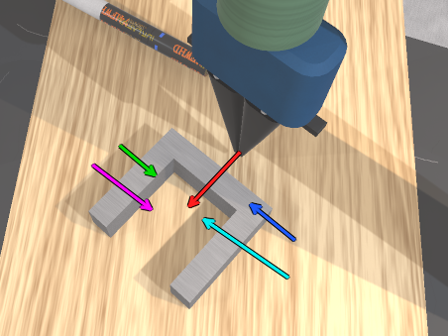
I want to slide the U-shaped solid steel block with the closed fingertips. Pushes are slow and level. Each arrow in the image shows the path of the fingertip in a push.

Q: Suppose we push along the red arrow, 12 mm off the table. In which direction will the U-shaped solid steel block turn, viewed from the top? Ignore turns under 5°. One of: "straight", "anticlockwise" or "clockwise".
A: straight
